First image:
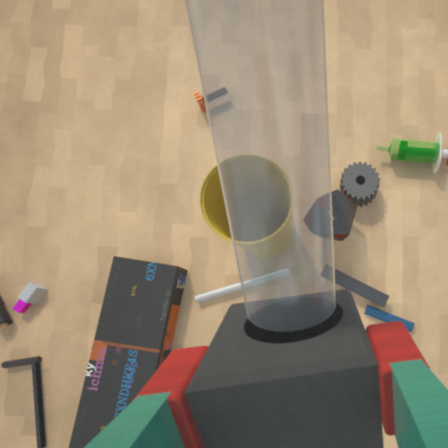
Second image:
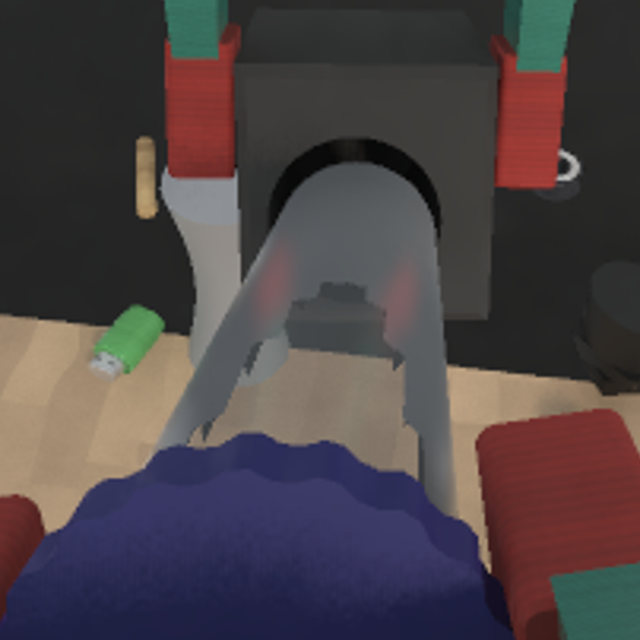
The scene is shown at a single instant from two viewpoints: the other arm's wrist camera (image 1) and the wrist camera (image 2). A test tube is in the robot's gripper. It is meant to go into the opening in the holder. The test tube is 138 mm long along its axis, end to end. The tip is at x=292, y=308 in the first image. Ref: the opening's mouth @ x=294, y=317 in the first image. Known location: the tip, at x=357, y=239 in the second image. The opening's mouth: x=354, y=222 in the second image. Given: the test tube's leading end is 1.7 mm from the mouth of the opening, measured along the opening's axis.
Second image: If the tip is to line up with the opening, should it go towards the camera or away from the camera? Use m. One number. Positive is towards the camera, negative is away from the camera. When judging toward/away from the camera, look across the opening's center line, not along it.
0.0026

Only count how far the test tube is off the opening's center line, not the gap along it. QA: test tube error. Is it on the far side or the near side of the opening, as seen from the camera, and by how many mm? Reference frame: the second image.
Far side, 2.6 mm

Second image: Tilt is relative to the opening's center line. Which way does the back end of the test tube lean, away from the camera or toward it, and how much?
Toward the camera, 7 degrees.

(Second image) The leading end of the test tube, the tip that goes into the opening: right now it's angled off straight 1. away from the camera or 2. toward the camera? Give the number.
1

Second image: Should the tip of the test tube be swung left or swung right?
It should be swung left.

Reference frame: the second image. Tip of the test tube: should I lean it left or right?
Left.

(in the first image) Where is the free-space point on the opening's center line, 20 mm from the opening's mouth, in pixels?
x=282, y=252

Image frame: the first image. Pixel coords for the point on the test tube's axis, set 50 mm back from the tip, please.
x=270, y=120

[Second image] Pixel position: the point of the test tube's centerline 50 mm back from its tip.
x=340, y=320

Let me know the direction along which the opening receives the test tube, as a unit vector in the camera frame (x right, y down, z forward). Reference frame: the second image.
[-0.08, -0.35, 0.93]

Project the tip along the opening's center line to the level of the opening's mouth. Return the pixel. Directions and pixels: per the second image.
x=357, y=236

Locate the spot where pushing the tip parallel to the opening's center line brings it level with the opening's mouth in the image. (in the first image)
x=293, y=313
